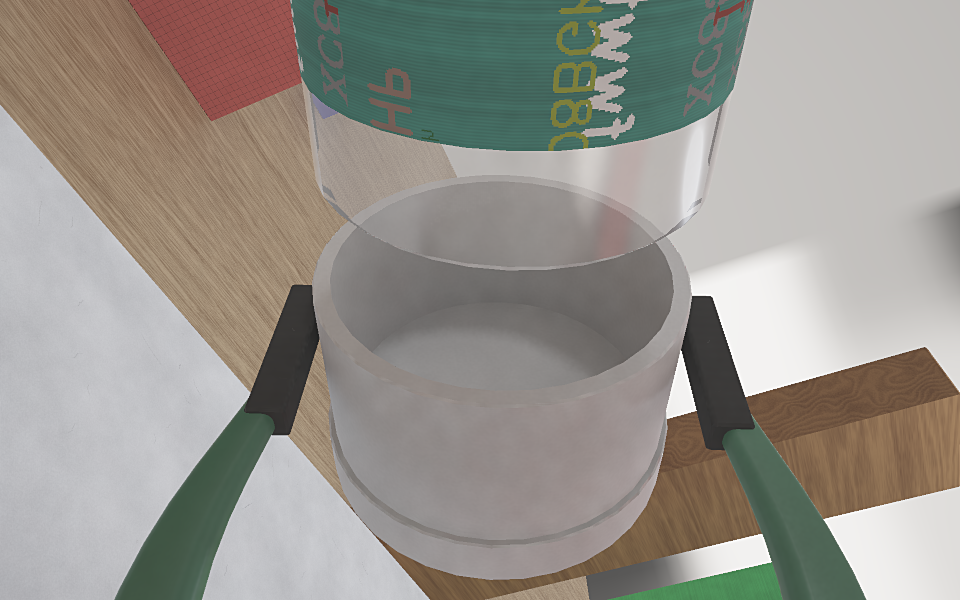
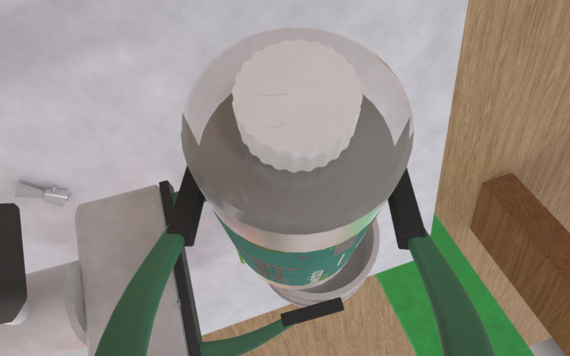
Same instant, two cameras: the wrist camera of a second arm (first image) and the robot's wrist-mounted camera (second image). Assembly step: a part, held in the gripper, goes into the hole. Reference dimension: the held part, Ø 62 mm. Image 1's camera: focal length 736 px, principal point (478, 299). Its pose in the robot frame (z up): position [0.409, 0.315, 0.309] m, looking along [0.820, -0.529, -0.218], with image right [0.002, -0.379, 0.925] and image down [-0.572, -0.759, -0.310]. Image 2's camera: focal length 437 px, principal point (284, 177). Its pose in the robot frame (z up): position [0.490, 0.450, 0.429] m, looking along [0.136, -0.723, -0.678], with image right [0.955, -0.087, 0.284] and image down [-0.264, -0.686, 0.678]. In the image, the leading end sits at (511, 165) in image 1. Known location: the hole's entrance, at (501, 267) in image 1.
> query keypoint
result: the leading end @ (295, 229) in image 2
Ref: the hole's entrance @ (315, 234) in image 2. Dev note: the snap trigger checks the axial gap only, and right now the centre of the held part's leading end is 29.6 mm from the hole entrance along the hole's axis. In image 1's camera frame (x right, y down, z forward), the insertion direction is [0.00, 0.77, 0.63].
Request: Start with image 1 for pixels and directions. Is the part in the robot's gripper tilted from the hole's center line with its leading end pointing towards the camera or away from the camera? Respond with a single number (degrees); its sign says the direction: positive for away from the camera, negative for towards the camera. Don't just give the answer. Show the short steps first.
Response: Leading end at (511, 165)
20 mm back along its center line: (516, 40)
If it were straight, that would be at (515, 41)
The difference has a component of 1.1 px away from the camera
At about 2.5 px/mm, that's 1.1 / 2.5 = 0.4 mm
Its rear end leans asin(0.4 / 20) = 1° that way, so its leading end points towards the camera
Final answer: -1
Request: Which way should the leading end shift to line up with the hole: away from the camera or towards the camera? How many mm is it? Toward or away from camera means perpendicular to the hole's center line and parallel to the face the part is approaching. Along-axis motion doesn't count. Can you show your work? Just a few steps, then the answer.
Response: Image 1: leading end at (511, 165), hole at (501, 267)
Image 2: leading end at (295, 229), hole at (315, 234)
Let g be the gap along the axis, d the offset away from image 1's camera, and s the offset to the right in image 1
s ≈ 1.2 mm
In image 1 it looks 16.5 mm out along the axis: 0.8 g + 0.6 d = 16.5
In image 2 it looks -10.7 mm across the axis (right is positive): 0.93 d + 0.37 s = -10.7
Solving: g = 29.6 mm, d = -12.0 mm
Final answer: away, 12.0 mm
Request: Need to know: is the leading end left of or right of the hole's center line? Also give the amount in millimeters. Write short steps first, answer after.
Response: Leading end at (511, 165), hole at (501, 267)
Gap along the axis ≈ 29.6 mm
Pushed straight in, it lands at (506, 306)
Its miss has a component of 6.2 px right
Scale that way ≈ 5.18 px/mm
Offset = 6.2 / 5.18 = 1.2 mm
Final answer: right, 1.2 mm
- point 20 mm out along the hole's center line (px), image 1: (503, 179)
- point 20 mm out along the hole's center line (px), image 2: (316, 225)
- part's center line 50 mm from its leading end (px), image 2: (295, 199)
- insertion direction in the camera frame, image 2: [0.04, 0.35, 0.93]
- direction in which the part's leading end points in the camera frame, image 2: [0.02, 0.35, 0.94]
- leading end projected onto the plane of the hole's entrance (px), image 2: (296, 241)
